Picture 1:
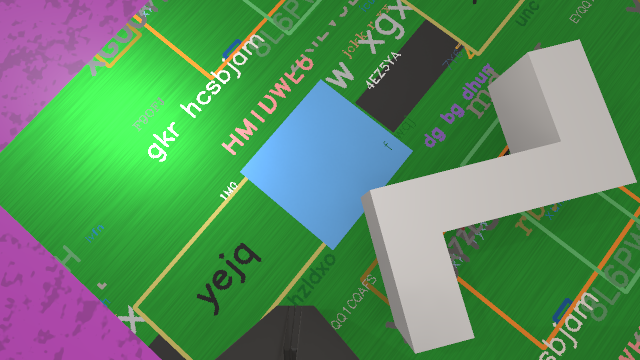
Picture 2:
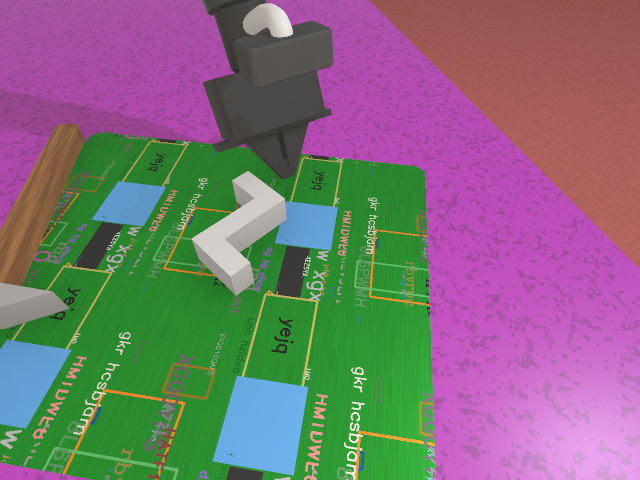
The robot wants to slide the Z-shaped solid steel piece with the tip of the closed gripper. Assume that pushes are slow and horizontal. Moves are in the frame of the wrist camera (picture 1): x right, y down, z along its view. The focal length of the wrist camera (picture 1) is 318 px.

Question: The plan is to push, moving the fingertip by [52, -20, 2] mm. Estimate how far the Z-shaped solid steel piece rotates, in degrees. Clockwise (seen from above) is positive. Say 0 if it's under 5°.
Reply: -19

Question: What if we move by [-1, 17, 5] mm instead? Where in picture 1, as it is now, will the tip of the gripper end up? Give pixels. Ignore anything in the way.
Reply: [293, 354]

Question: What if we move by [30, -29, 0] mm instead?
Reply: [380, 229]
